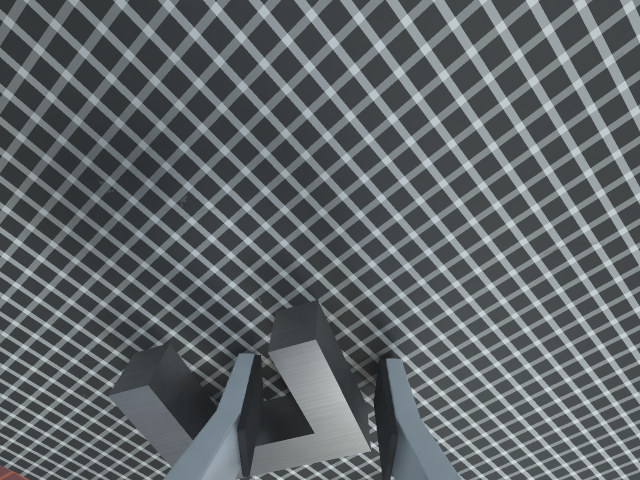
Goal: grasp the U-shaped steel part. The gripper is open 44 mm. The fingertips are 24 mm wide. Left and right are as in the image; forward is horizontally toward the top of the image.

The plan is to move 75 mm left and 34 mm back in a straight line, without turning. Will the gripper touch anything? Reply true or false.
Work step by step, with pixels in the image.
Path of the gripper's tip: (319, 378) to (146, 431)
Height above the table: 5 mm to 5 mm
After 4 mm, a finger hits the U-shaped steel part at (366, 441).
Answer: true
